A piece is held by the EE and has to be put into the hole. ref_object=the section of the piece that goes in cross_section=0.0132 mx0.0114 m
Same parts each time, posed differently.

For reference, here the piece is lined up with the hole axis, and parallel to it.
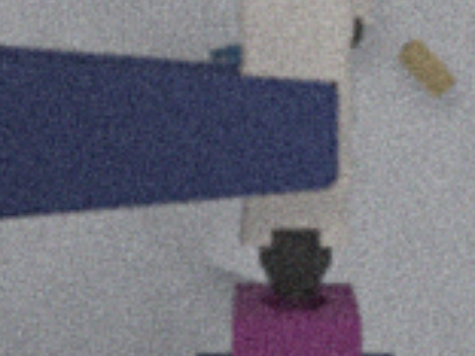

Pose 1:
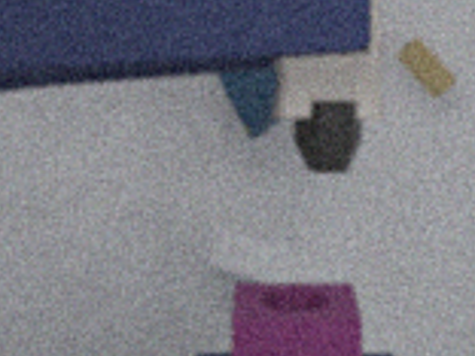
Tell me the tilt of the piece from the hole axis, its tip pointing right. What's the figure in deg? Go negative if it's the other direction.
0

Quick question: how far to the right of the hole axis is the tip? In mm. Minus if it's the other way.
5.8

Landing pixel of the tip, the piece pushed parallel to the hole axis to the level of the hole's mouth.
(327, 288)

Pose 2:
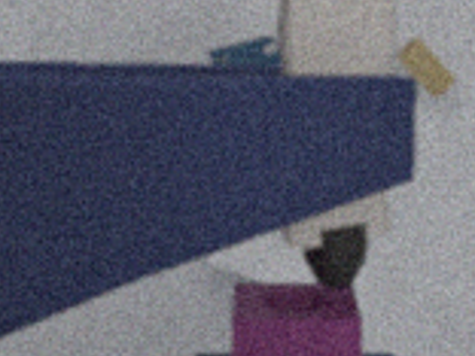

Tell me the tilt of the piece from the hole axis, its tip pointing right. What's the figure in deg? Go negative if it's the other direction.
1

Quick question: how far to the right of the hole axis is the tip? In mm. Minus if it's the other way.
7.4

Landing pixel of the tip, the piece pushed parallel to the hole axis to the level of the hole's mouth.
(336, 286)

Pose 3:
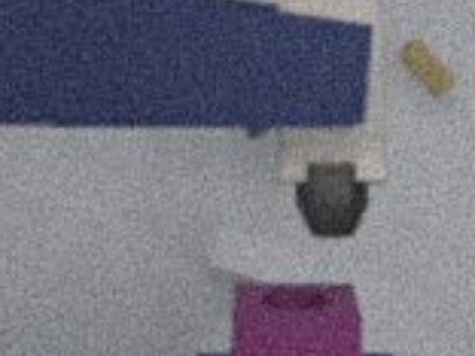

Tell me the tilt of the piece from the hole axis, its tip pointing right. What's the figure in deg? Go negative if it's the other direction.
1

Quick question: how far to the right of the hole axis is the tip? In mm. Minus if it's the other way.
6.6

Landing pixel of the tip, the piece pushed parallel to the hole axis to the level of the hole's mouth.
(332, 299)

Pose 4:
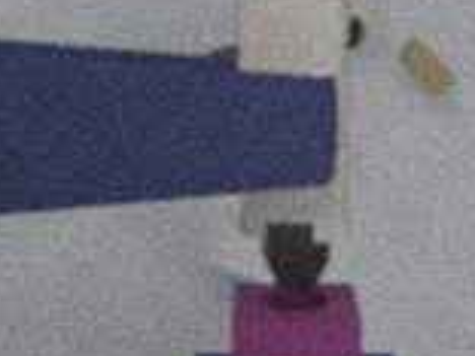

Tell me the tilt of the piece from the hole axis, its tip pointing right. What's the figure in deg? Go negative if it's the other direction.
1

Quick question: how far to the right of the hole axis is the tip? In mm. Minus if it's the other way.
0.1

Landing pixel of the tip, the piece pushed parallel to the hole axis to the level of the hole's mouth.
(295, 296)

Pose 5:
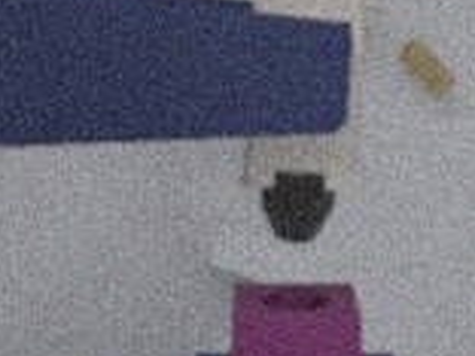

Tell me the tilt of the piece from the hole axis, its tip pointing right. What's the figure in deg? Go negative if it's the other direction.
-3

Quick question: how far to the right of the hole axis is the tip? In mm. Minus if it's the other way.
0.0

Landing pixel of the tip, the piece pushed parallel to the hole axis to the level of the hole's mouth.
(295, 303)

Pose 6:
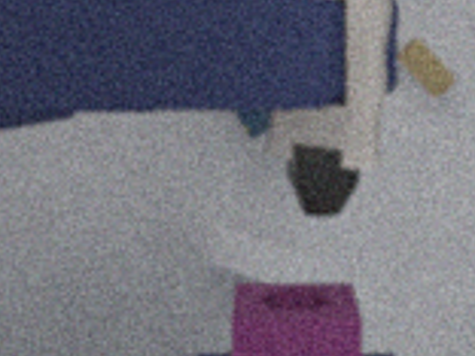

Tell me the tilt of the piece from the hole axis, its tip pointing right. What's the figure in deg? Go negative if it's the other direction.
-3

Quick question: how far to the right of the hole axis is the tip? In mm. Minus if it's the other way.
4.3

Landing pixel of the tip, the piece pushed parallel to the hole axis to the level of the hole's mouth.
(319, 301)

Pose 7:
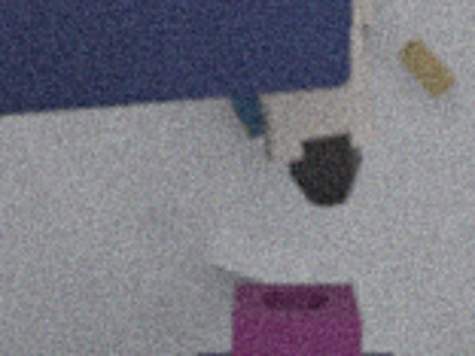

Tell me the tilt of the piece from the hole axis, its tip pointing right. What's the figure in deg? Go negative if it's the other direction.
8

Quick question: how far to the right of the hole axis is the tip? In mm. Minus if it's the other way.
6.2

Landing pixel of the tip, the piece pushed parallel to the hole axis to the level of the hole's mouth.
(329, 300)
